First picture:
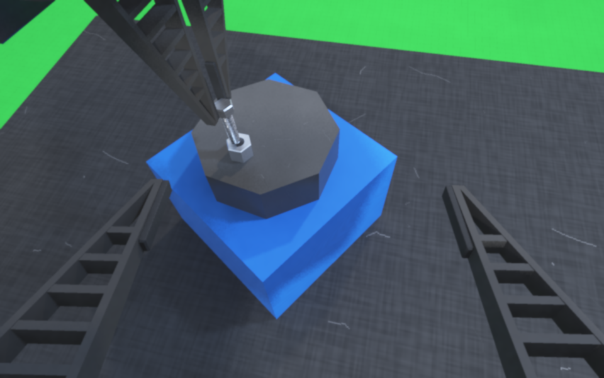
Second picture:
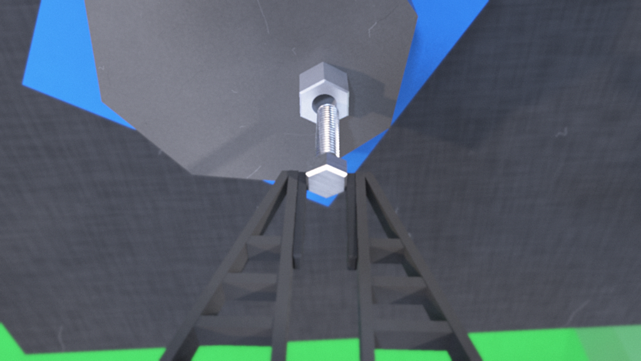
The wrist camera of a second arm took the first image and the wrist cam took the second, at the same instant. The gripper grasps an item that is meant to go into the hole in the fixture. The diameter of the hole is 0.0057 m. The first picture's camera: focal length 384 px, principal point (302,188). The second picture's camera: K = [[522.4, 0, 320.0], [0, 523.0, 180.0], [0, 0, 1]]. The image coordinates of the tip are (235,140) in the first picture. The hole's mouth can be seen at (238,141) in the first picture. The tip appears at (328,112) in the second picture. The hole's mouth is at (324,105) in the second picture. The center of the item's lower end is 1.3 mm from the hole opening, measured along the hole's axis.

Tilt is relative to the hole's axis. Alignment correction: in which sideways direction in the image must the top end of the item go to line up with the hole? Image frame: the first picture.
Right
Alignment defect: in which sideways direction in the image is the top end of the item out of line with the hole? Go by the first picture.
Left
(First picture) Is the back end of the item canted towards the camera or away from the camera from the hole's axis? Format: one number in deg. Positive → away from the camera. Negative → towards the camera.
5
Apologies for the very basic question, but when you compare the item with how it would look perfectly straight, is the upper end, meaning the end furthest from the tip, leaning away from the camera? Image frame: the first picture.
Yes
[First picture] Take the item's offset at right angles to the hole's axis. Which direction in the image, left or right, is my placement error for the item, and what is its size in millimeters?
Left, 1.3 mm
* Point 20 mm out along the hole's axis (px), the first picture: (230,111)
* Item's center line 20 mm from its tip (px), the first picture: (223,108)
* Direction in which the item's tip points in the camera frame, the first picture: [0.10, 0.59, 0.80]
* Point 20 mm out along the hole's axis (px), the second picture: (327,160)
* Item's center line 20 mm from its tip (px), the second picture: (326,175)
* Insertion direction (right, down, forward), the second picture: [-0.03, -0.65, 0.76]
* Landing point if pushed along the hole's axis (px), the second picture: (327,109)
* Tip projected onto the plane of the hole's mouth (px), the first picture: (235,142)
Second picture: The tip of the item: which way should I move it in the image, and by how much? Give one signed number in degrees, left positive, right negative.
3°
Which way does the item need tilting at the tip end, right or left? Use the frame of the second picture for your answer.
Left
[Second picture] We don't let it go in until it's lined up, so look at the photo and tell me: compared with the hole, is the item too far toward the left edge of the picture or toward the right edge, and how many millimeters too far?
Toward the right edge, 0.7 mm
